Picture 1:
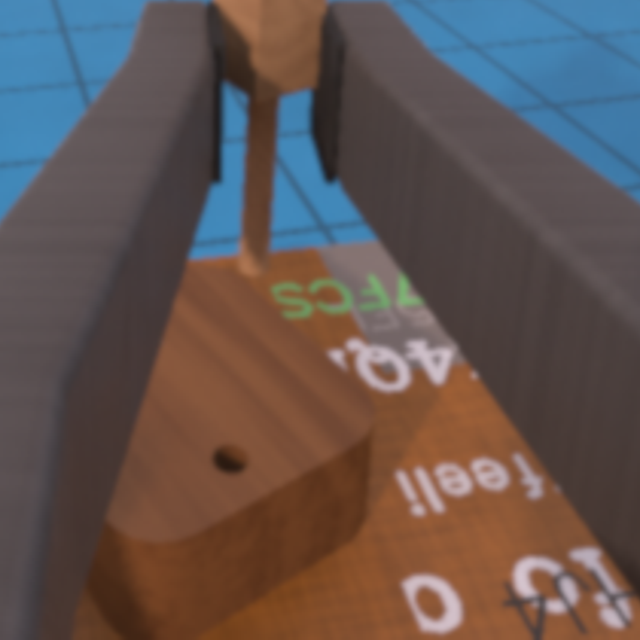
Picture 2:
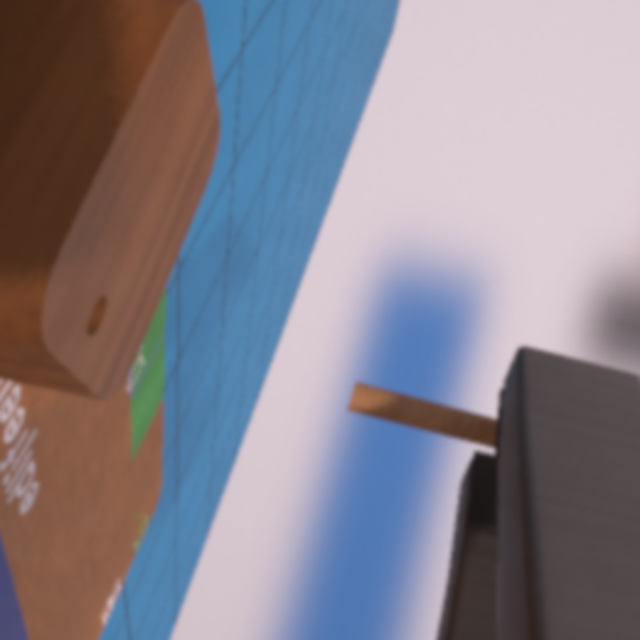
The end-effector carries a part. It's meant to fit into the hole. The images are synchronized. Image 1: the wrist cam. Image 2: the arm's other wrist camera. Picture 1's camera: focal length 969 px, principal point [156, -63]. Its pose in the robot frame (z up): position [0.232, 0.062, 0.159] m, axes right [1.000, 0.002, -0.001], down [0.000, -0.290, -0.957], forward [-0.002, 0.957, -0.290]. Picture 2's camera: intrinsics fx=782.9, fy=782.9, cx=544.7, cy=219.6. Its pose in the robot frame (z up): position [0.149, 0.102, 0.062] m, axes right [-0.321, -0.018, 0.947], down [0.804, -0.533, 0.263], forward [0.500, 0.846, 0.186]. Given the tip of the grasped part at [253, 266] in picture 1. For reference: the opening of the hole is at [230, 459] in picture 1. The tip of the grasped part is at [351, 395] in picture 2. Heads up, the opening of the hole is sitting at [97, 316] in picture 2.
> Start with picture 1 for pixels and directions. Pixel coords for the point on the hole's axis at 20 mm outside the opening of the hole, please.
[233, 364]
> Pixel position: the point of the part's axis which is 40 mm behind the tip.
[267, 38]
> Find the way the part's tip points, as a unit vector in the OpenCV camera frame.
[-0.02, 0.95, 0.32]
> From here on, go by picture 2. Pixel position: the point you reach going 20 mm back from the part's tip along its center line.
[467, 426]
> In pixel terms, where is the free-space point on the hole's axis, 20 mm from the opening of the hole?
[229, 346]
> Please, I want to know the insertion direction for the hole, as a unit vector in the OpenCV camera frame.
[-0.95, -0.26, -0.19]
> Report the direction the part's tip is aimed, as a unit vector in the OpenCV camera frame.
[-0.94, -0.29, -0.17]
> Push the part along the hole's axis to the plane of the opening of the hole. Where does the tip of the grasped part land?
[90, 337]
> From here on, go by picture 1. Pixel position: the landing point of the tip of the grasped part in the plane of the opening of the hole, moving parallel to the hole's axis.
[247, 468]
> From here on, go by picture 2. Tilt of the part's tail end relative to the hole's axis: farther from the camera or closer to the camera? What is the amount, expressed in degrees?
0°
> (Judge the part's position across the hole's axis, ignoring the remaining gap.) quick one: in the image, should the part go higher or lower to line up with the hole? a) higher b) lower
a
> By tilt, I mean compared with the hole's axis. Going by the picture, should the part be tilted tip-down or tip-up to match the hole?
tip-down
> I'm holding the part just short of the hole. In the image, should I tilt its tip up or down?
Down
